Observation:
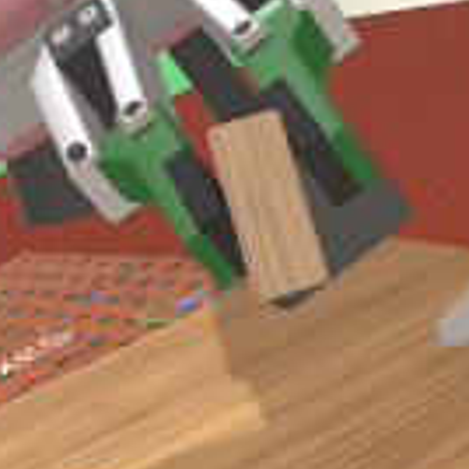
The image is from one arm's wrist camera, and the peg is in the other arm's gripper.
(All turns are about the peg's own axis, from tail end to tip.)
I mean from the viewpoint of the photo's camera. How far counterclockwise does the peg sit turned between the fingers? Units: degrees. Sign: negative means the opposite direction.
-19.2
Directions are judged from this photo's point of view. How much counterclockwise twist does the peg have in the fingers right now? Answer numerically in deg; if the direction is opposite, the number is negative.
-19.2
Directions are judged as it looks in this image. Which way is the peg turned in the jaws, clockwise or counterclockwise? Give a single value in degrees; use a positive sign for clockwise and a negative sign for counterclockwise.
19.2
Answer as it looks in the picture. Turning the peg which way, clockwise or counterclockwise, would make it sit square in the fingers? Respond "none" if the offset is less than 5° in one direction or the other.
counterclockwise
